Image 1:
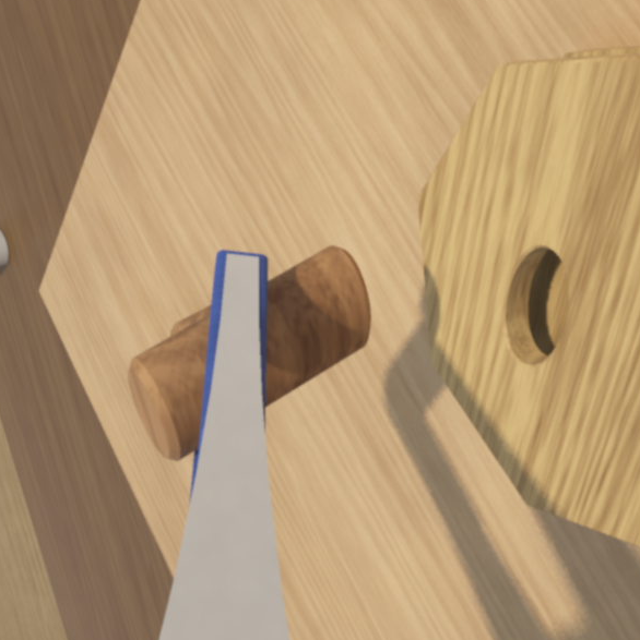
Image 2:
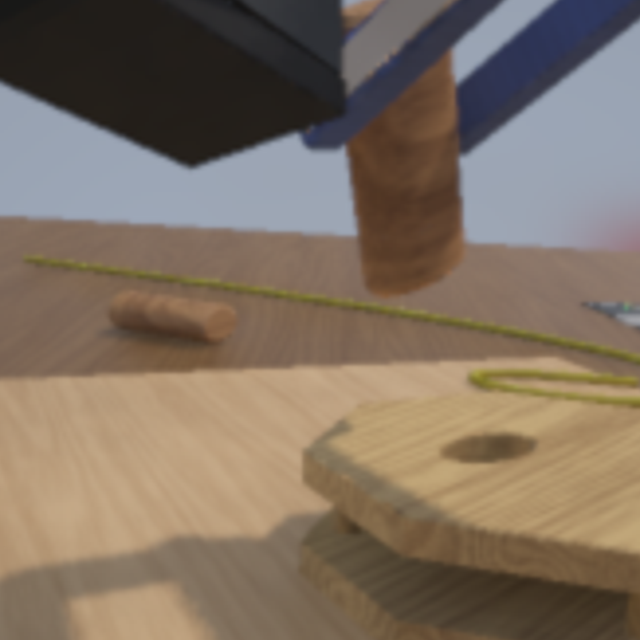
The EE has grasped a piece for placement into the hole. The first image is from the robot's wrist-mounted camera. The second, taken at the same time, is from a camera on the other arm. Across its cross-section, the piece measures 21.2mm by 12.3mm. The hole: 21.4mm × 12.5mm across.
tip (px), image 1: (351, 295)
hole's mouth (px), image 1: (534, 308)
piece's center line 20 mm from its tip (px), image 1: (248, 355)
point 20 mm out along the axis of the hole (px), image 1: (441, 338)
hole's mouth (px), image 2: (488, 446)
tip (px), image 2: (416, 274)
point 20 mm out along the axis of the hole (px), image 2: (502, 320)
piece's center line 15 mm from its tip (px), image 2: (406, 177)
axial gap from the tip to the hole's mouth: 24.6 mm
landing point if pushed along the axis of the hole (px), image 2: (405, 424)
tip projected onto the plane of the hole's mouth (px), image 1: (465, 262)
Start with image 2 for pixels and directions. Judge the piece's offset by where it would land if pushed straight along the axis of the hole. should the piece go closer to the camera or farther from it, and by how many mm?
closer to the camera, 8.7 mm
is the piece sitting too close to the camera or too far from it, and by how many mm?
too far from the camera, 8.7 mm
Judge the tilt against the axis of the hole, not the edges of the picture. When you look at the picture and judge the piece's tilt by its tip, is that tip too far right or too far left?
The tip is too far right.
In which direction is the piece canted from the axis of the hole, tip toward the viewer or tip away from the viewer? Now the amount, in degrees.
14.7° away
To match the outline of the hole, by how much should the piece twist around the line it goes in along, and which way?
Anticlockwise, 2.7°.
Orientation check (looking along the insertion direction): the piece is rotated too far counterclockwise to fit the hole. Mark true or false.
False
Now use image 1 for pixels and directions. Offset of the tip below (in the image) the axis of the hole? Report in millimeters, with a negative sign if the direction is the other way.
-10.6
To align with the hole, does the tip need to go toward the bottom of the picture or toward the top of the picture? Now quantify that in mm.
10.6 mm down
